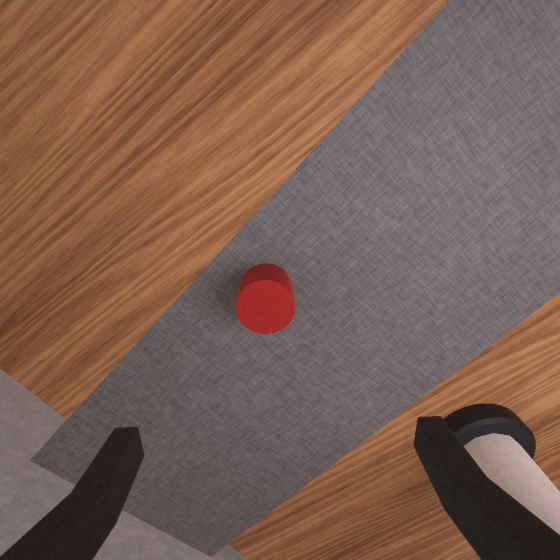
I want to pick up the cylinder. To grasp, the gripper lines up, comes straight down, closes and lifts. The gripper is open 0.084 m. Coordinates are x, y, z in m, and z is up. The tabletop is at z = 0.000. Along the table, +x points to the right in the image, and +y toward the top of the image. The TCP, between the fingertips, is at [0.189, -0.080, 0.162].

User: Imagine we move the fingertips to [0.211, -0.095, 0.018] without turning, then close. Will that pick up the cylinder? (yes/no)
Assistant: no
